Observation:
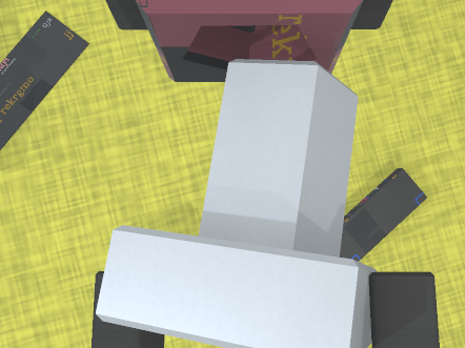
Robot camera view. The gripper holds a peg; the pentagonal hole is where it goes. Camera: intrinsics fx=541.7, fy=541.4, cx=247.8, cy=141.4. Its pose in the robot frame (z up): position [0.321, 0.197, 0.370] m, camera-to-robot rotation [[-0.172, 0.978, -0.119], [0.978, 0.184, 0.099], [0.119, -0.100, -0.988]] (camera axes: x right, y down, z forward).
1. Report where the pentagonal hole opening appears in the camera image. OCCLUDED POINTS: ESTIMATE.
(249, 50)
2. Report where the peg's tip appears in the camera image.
(287, 80)
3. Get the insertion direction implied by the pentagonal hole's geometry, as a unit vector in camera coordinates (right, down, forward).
[0.00, -0.98, 0.22]
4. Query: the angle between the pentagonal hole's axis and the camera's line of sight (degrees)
67.9°
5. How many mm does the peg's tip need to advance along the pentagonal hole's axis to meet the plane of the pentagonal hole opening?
6.2 mm
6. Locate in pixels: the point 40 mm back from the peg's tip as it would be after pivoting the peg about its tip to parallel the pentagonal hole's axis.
(291, 291)
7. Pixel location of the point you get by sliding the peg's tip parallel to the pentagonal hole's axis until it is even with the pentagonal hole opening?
(287, 50)
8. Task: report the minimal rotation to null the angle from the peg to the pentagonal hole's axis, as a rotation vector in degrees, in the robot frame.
[-1, -1, 9]
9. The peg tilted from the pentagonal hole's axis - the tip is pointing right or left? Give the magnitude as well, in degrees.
Right, 9.0°
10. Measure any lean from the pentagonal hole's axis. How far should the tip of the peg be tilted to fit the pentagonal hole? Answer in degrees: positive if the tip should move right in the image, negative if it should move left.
-9.0°
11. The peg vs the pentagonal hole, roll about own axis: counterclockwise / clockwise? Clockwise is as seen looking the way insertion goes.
Counterclockwise
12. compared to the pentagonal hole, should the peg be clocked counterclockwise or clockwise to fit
clockwise
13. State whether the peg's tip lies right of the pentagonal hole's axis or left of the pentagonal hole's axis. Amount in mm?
Right, 7.5 mm
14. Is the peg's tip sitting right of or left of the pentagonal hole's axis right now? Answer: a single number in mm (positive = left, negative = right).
-7.5
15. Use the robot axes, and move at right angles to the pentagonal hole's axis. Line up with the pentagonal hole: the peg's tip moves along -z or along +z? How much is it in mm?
-z, 1.0 mm
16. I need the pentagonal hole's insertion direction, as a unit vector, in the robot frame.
[-0.98, -0.16, -0.12]
